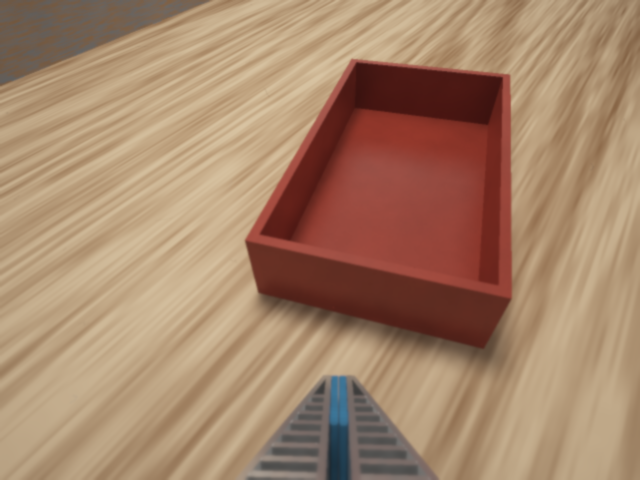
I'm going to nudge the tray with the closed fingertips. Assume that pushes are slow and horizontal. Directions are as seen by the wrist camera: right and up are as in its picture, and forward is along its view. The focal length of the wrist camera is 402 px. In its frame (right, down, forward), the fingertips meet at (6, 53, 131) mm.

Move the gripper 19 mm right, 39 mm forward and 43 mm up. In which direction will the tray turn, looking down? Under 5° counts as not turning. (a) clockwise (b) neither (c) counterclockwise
b
